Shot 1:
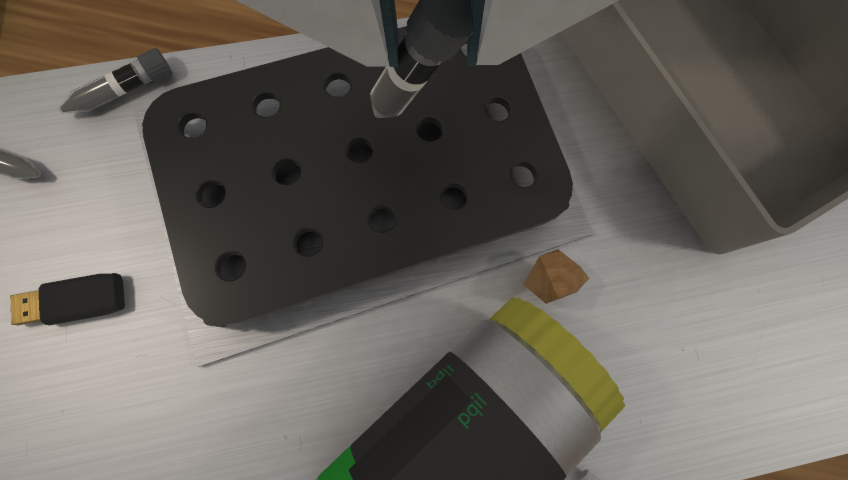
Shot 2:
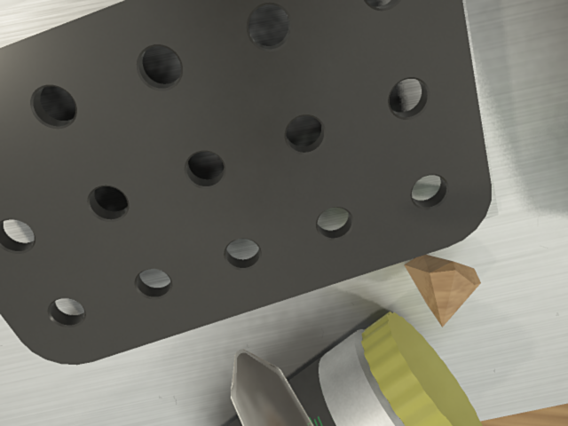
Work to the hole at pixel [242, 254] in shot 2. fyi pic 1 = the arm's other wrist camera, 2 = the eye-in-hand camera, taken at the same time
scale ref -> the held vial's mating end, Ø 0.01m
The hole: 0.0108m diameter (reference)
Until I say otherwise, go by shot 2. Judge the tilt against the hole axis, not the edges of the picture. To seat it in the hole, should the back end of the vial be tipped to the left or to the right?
left
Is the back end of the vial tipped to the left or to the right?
right
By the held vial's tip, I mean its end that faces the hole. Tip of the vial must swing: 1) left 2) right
2
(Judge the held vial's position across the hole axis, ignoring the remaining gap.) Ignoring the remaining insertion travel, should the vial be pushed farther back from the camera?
Yes.
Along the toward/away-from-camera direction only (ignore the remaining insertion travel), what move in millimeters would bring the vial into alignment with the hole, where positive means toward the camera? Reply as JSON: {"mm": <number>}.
{"mm": -15}
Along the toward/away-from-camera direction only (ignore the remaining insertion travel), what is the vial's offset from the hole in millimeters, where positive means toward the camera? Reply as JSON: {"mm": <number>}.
{"mm": 15}
